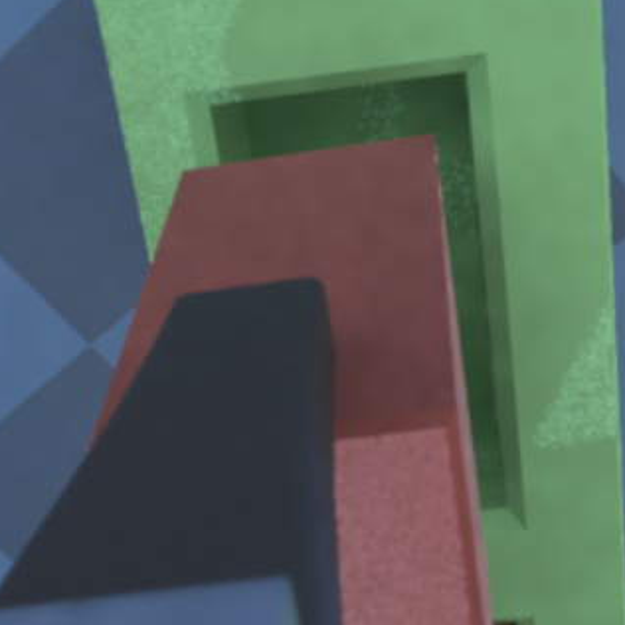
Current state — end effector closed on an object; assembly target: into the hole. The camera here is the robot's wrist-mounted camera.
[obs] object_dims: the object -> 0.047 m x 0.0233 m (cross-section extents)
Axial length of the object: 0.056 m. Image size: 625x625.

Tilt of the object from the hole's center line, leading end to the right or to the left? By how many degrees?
0°
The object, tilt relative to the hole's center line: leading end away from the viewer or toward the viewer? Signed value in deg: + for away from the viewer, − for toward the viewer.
0
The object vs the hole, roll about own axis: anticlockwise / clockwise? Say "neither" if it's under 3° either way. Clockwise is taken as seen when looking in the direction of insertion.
neither
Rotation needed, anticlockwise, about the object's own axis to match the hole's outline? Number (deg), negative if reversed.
-1
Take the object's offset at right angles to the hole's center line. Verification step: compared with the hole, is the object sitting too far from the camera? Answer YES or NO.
YES
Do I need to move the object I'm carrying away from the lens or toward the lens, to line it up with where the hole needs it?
I need to move it toward the lens.
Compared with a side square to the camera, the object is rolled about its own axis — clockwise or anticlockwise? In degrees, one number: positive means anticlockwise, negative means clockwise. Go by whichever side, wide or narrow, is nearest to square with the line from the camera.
11
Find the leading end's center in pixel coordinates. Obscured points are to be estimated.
(346, 378)
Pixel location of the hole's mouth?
(368, 329)
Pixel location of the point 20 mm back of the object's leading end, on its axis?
(341, 478)
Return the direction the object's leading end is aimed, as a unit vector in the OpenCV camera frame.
[0.03, -0.54, 0.84]
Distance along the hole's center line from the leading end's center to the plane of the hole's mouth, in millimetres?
7.7 mm
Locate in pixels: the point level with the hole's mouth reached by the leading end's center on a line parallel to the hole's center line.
(347, 346)
